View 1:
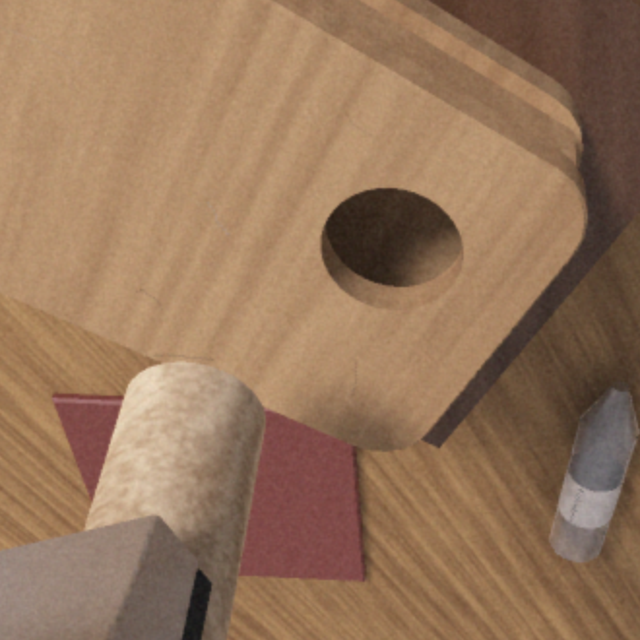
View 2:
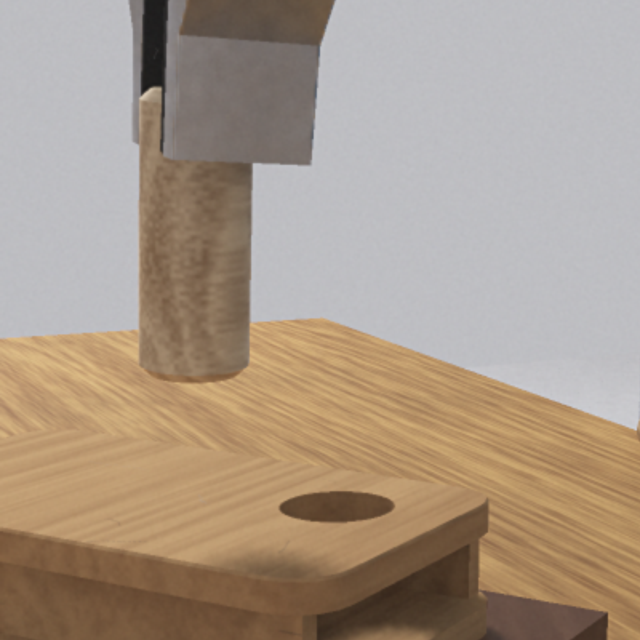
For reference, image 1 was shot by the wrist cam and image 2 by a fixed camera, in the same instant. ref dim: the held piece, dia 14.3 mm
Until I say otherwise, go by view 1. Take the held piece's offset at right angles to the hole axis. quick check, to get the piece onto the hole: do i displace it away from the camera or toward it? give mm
toward the camera, 10.3 mm

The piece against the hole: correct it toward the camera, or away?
toward the camera

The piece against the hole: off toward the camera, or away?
away

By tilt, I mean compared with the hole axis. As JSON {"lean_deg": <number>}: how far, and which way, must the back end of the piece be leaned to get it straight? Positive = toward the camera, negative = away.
{"lean_deg": 2.4}

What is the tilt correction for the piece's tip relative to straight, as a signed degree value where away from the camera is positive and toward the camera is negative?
+2.4°

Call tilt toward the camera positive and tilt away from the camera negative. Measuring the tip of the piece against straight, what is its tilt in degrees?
+2.4°

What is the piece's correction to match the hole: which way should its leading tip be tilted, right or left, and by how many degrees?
Right, 2.3 degrees

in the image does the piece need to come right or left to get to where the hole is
right

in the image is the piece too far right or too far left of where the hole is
too far left

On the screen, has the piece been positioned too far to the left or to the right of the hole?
It has been positioned too far to the left.
